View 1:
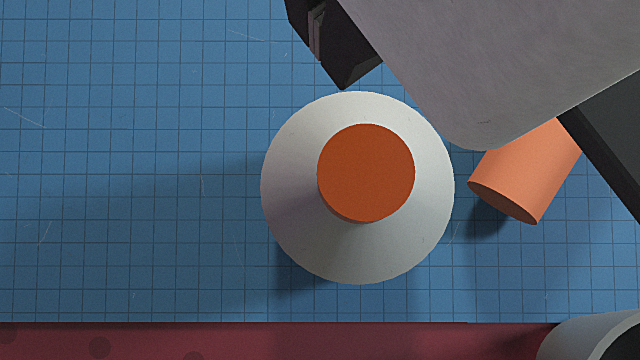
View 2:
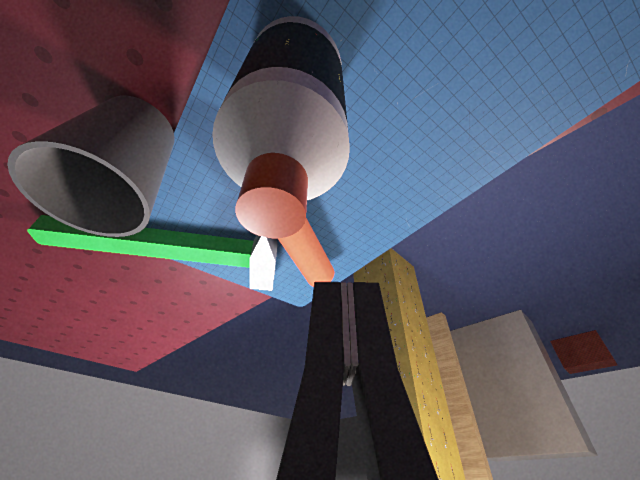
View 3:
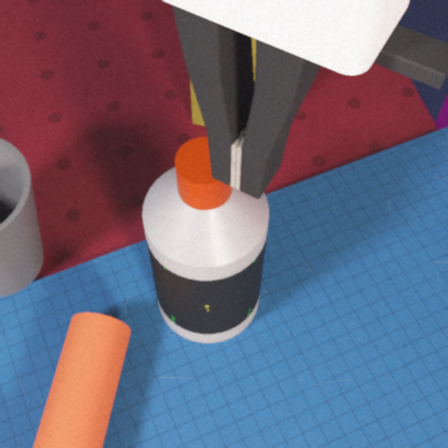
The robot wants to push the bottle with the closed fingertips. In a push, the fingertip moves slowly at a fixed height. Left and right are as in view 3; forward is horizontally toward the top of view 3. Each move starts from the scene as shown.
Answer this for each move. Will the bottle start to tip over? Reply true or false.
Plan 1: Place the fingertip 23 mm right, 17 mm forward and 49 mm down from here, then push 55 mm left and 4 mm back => true
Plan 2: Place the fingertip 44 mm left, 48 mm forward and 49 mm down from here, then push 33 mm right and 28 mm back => true
